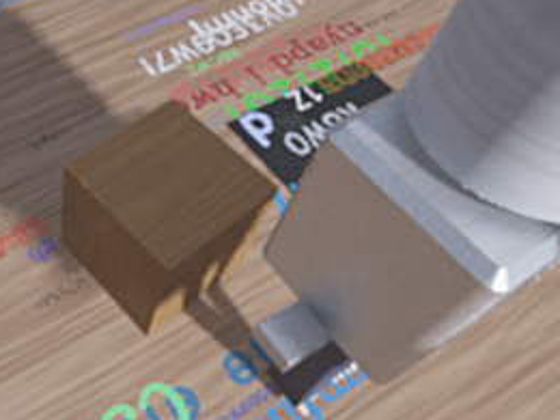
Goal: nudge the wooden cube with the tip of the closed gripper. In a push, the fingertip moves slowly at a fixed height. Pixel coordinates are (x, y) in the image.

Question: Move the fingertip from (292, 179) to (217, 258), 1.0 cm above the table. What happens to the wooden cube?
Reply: It slides, and turns clockwise by about 25° (seen from above).
